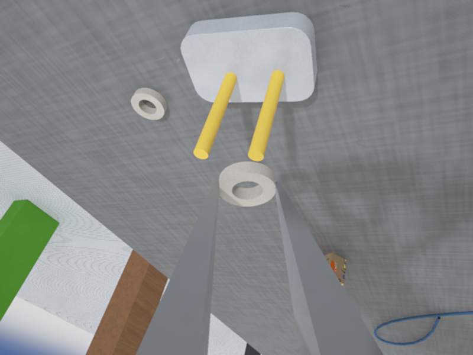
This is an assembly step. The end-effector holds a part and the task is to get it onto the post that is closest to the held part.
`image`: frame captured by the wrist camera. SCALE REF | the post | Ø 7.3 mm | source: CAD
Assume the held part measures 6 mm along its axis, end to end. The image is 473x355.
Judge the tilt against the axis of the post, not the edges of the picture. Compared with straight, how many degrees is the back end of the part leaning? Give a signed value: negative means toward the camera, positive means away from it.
-3°
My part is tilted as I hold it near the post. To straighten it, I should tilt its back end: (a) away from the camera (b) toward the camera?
a
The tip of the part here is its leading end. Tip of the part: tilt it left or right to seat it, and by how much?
Right by 13°
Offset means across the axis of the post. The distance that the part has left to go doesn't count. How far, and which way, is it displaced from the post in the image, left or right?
0.9 mm left
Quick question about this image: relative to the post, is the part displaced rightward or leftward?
It's displaced leftward.
